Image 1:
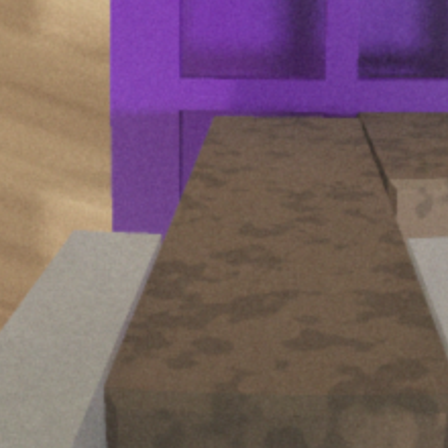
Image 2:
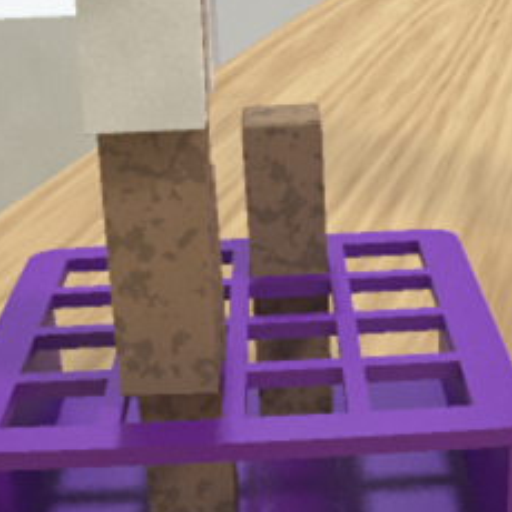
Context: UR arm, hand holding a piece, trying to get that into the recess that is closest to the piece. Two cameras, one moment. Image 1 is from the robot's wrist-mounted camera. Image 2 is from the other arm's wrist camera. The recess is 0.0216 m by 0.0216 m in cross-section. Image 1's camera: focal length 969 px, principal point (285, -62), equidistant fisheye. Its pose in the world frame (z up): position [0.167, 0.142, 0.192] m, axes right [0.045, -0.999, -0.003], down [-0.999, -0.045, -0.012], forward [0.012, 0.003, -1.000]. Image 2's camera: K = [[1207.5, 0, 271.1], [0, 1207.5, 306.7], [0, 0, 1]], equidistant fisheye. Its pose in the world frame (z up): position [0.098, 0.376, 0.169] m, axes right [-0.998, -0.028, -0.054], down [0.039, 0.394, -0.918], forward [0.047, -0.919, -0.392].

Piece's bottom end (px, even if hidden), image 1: (285, 184)
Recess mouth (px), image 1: (251, 181)
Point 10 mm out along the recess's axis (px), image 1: (248, 198)
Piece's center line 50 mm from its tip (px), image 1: (283, 315)
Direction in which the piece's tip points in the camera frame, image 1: [0.00, -0.01, 1.00]
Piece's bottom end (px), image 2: (172, 376)
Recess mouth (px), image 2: (173, 397)
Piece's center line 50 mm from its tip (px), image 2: (156, 155)
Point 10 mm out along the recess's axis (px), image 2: (169, 355)
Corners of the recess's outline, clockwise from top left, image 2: (129, 377), (224, 373), (221, 419), (118, 423)
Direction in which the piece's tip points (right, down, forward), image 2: [0.04, 0.92, 0.39]
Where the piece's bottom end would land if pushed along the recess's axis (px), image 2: (174, 387)
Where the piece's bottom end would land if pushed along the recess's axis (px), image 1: (285, 180)
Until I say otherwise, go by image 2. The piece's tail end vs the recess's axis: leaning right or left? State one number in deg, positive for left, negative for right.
-1.0
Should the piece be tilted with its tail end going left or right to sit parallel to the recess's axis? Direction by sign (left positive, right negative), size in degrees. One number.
1.0
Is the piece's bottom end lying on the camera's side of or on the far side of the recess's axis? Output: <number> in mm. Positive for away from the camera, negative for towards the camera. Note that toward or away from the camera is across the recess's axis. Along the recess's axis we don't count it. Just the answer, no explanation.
5
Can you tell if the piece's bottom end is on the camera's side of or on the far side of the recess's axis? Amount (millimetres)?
Far side, 5 mm
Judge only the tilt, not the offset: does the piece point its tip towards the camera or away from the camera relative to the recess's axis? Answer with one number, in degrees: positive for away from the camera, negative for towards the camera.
0.2
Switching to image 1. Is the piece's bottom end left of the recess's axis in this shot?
No
